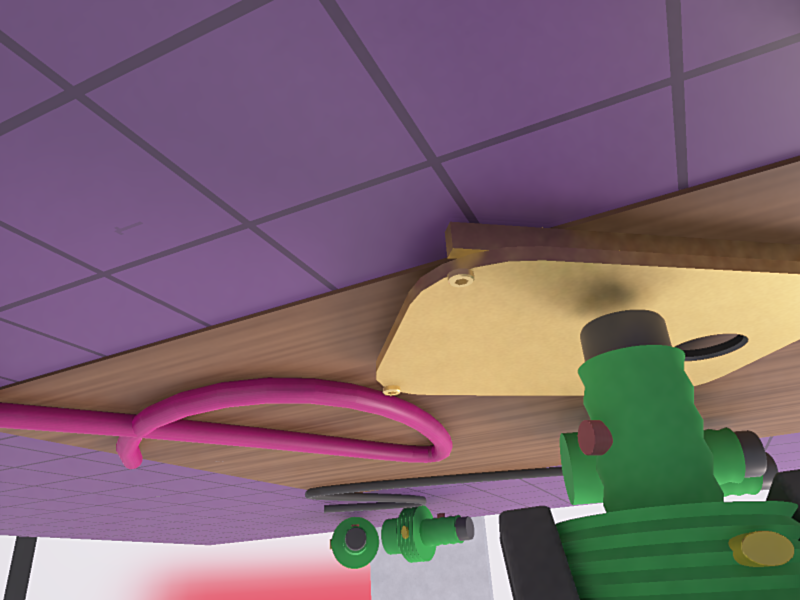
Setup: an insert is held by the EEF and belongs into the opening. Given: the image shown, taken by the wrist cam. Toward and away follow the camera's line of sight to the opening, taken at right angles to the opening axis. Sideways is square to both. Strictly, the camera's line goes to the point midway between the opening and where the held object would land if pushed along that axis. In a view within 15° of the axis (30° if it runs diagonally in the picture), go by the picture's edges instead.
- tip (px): (620, 326)
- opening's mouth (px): (706, 348)
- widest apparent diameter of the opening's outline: 77 px
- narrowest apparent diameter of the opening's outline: 21 px
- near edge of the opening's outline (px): (704, 337)
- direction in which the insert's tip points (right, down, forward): [-0.04, -0.89, 0.45]
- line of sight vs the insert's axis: 68°
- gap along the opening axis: 3 mm
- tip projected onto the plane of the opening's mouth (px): (616, 309)

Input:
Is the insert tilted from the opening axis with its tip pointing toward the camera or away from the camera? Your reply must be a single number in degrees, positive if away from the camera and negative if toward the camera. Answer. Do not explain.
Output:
1

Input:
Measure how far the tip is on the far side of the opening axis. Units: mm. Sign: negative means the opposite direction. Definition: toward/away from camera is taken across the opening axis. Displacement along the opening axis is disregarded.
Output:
-33

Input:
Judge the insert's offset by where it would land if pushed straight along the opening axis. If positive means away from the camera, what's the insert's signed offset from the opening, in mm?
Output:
-33 mm

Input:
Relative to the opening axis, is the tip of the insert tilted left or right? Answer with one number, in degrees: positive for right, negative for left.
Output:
0
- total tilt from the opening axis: 1°
